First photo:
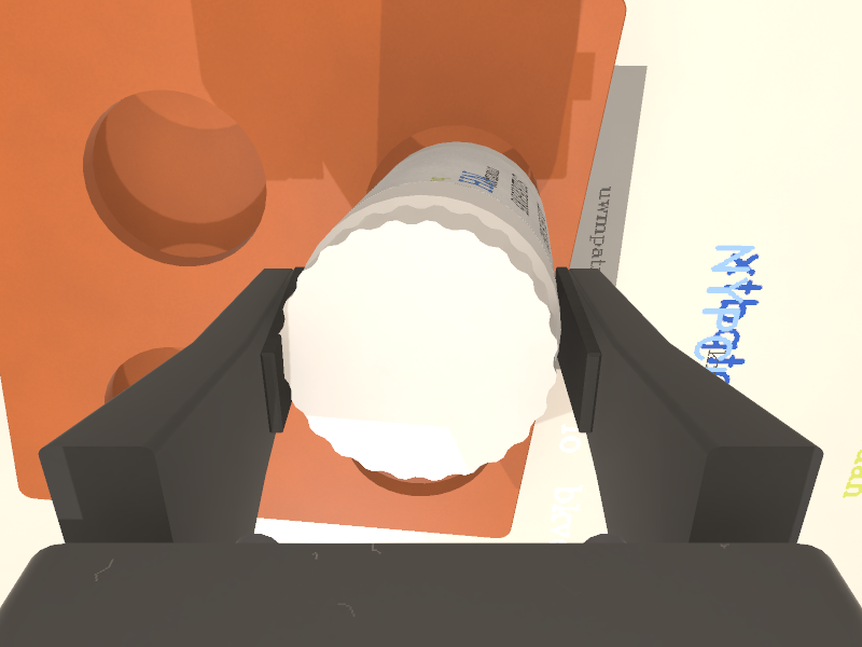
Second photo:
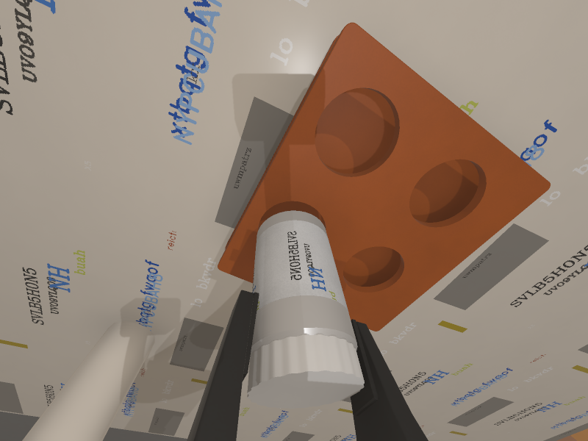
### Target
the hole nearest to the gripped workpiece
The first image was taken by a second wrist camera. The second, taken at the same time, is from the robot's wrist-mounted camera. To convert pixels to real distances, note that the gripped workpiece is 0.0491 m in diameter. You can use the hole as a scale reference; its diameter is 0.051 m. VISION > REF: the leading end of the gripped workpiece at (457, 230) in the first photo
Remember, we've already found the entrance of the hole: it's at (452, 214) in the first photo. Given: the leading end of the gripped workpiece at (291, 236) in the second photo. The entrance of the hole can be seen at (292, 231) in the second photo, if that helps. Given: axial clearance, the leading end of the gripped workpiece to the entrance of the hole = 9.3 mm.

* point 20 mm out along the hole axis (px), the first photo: (455, 239)
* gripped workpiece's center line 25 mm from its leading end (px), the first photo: (449, 254)
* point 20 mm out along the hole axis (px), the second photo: (292, 247)
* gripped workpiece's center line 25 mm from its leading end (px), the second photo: (294, 263)
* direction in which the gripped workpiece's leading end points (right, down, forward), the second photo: [-0.07, -0.62, 0.78]
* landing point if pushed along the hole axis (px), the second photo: (291, 229)
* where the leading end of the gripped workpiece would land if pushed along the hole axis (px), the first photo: (456, 219)
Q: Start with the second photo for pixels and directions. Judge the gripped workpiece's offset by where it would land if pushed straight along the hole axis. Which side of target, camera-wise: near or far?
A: Near.
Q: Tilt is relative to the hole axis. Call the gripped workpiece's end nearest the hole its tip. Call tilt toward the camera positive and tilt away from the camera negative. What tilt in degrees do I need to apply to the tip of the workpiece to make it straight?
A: -9°
